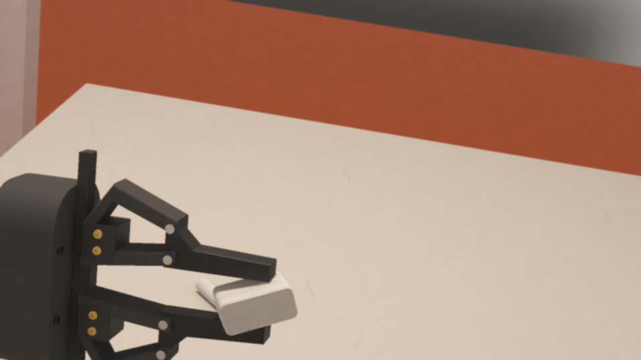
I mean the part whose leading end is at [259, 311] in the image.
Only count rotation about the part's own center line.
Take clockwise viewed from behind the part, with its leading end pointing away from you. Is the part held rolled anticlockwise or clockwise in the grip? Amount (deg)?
17.6° clockwise
